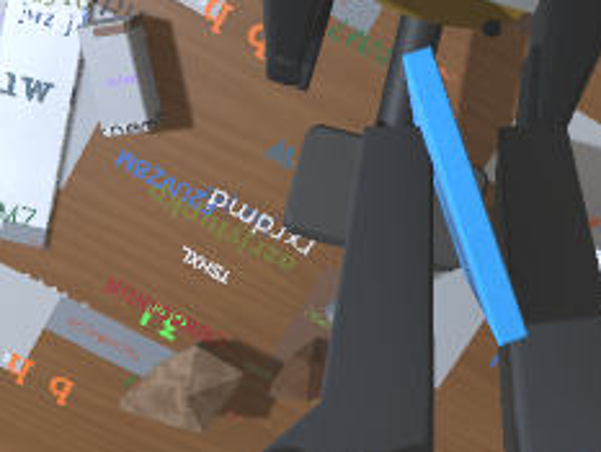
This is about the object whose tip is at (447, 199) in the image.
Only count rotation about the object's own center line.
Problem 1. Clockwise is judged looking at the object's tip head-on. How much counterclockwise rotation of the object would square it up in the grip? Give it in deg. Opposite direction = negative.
+19
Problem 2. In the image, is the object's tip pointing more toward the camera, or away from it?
away
